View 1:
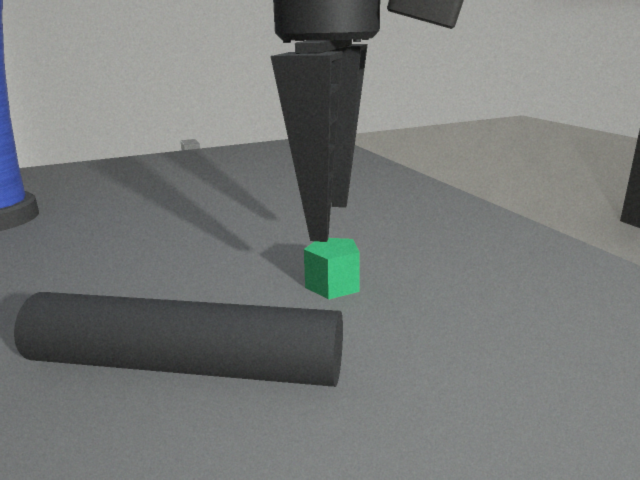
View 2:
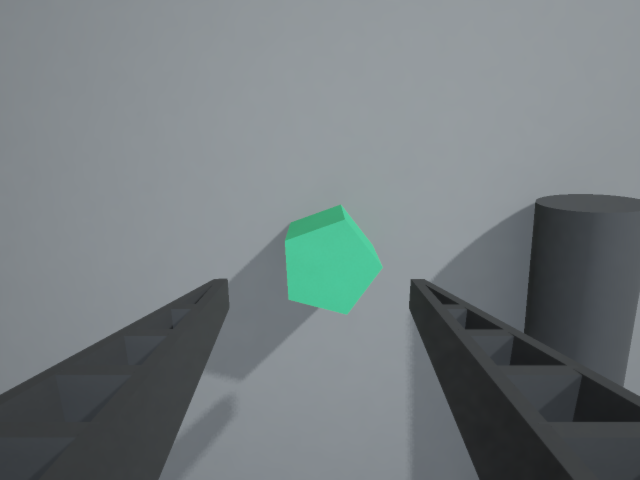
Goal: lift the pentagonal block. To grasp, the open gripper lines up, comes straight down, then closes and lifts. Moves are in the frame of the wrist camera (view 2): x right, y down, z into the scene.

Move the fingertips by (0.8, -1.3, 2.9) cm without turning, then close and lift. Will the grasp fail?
No

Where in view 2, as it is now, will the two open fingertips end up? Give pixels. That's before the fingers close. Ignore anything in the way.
(261, 254) and (411, 255)

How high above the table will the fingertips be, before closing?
1.9 cm

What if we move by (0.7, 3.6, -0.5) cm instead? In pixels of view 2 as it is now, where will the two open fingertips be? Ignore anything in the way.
(245, 396) and (432, 396)

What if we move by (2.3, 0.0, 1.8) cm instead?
(295, 287) and (456, 287)

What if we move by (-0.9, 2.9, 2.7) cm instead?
(221, 352) and (373, 352)

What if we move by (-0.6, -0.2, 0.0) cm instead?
(211, 287) and (392, 287)

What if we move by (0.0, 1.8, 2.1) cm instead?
(240, 329) and (398, 329)

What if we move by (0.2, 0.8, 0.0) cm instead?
(234, 315) and (415, 315)

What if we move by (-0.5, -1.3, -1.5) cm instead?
(201, 258) and (403, 258)
